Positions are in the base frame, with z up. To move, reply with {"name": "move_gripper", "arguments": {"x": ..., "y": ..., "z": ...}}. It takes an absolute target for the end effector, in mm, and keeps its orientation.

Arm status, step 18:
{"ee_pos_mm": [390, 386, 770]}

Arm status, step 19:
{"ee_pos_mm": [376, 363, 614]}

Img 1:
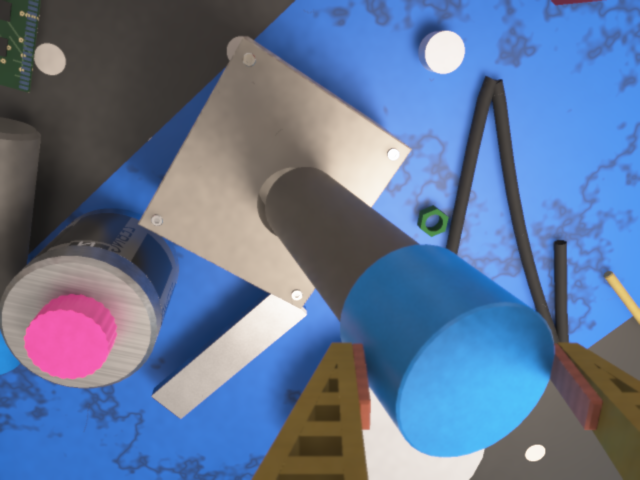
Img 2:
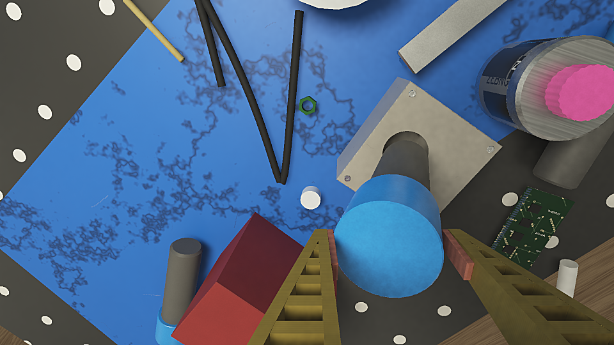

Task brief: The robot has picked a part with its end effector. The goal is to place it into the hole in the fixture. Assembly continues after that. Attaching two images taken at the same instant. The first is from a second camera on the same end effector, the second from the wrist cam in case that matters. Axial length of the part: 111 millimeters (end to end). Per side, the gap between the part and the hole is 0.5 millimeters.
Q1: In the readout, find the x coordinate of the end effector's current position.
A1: 376
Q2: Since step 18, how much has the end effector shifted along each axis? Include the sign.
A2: [-14, -23, -156]
